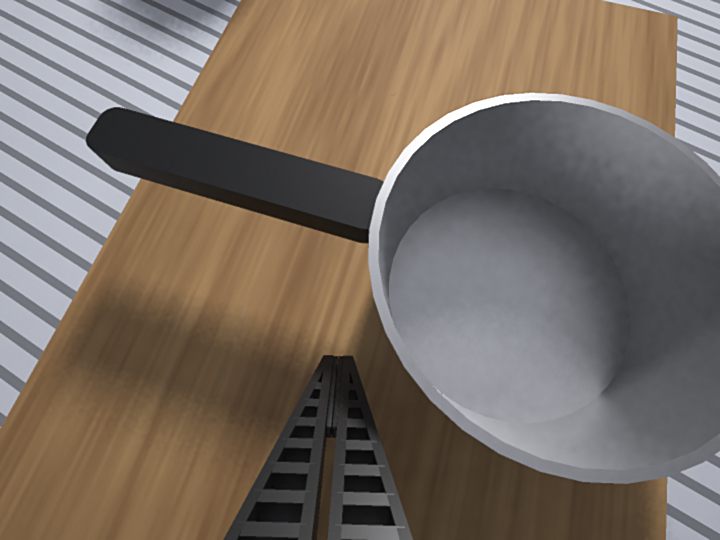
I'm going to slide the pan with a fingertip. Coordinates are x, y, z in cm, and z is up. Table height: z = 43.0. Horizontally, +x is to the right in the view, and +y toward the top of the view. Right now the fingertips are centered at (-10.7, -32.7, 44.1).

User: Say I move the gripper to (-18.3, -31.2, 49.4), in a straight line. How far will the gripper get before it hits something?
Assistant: All the way

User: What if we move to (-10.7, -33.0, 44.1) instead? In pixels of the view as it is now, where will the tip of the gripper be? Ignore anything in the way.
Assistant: (338, 367)

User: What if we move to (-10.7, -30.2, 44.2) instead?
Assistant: (339, 304)

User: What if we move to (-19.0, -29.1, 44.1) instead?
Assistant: (161, 280)

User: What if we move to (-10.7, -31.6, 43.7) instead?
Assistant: (339, 336)
